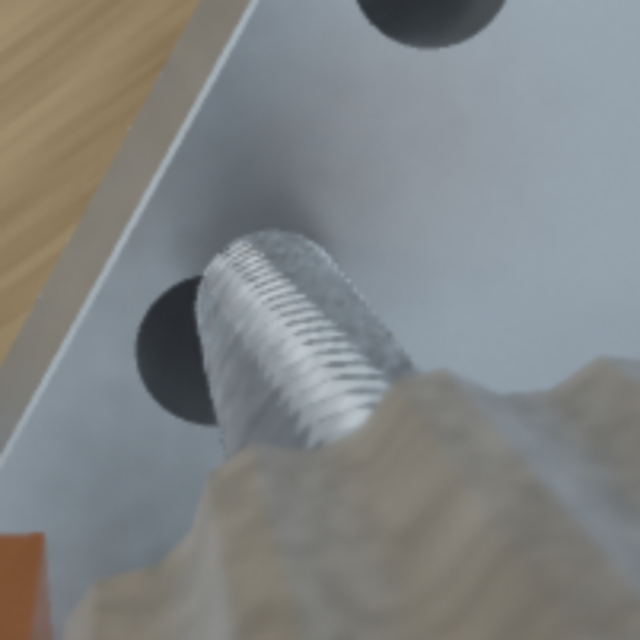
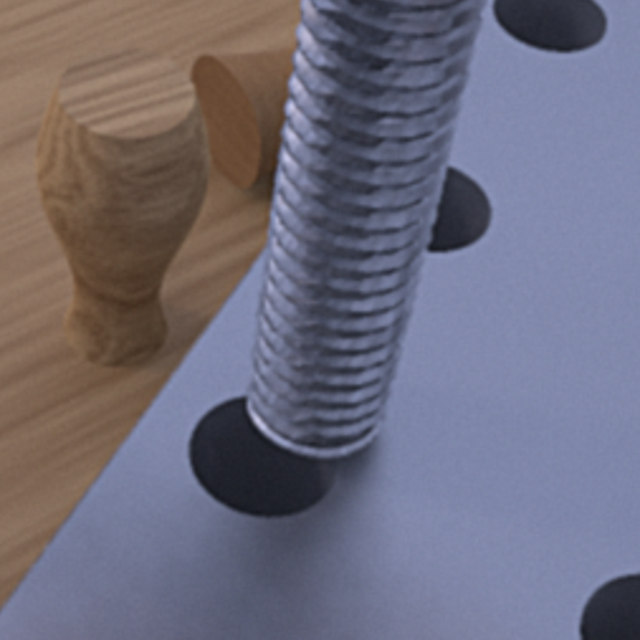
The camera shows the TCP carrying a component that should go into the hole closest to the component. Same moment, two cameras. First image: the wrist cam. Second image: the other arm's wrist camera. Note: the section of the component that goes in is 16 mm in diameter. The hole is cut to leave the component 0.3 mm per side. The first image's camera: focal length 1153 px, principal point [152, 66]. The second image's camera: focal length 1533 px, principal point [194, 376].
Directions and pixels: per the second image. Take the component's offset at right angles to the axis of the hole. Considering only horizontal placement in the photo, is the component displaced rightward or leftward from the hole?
It's displaced rightward.
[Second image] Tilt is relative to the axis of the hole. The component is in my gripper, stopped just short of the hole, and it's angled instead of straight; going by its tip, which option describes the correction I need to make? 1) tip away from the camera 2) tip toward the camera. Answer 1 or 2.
1
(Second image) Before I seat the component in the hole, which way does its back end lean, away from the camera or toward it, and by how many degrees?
Away from the camera, by 4 degrees.
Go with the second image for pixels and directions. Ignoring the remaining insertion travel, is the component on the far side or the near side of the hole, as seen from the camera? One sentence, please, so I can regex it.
It is on the far side.
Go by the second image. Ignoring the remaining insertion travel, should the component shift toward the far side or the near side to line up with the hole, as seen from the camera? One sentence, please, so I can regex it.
It should shift toward the near side.
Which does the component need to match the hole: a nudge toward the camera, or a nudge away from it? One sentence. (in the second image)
It needs a nudge toward the camera.
